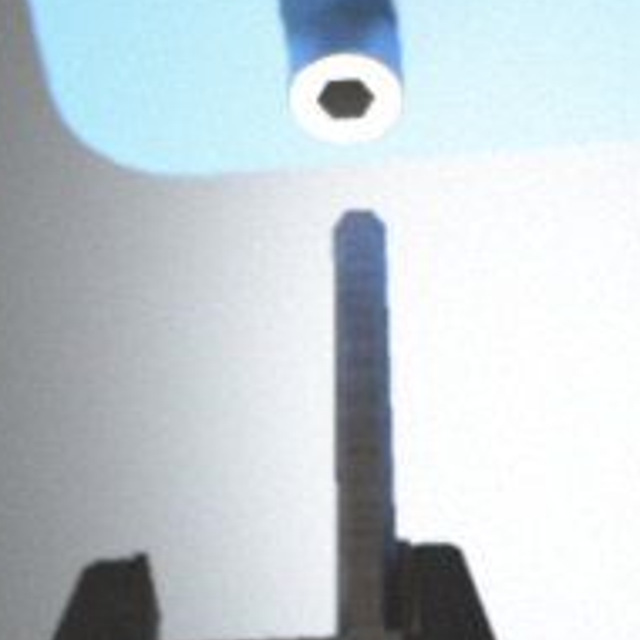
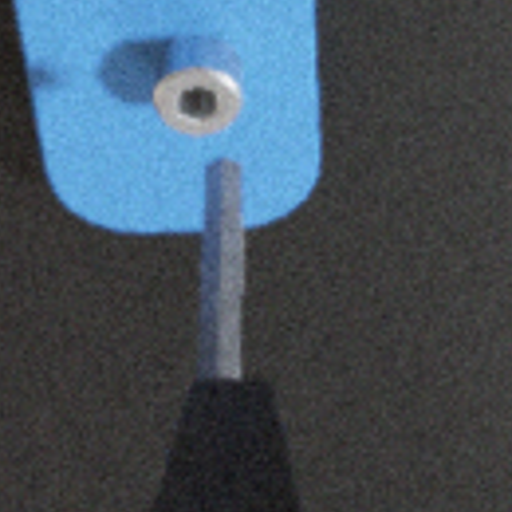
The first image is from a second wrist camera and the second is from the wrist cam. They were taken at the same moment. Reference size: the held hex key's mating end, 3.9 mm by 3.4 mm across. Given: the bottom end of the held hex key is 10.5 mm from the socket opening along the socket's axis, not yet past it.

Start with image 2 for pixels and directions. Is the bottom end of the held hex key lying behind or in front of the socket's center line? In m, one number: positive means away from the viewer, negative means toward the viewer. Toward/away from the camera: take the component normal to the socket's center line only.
-0.0009
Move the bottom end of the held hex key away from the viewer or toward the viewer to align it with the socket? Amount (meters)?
0.0009 m away
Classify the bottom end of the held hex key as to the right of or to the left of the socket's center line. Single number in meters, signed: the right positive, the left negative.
0.0028
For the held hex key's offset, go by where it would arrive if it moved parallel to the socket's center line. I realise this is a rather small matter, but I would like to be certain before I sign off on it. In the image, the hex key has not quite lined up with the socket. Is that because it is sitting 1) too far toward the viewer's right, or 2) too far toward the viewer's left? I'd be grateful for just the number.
1
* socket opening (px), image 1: [345, 99]
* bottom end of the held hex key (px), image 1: [359, 224]
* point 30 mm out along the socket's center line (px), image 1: [350, 401]
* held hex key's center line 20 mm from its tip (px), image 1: [364, 435]
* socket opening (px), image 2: [197, 104]
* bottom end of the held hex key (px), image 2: [224, 170]
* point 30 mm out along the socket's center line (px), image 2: [186, 332]
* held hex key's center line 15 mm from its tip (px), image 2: [221, 287]
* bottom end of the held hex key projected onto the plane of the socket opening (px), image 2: [226, 98]
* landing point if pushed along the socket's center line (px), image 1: [357, 128]
